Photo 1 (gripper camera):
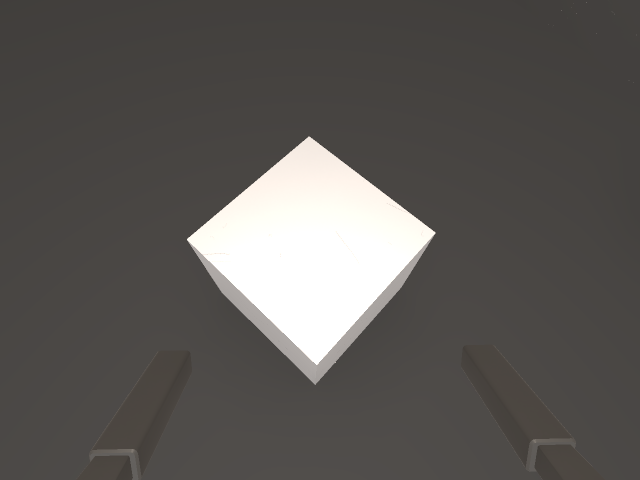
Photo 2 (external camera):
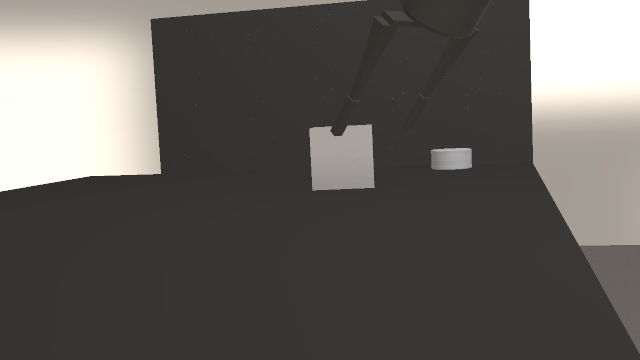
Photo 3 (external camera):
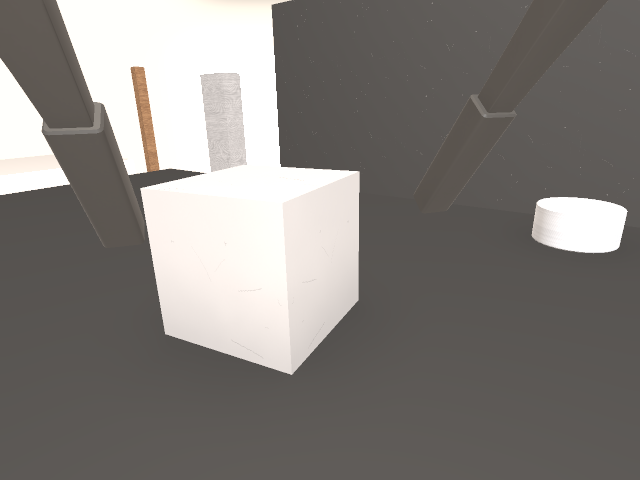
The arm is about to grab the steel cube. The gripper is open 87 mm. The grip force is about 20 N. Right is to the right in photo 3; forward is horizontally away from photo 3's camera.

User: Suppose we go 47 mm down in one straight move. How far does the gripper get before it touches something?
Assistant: All the way
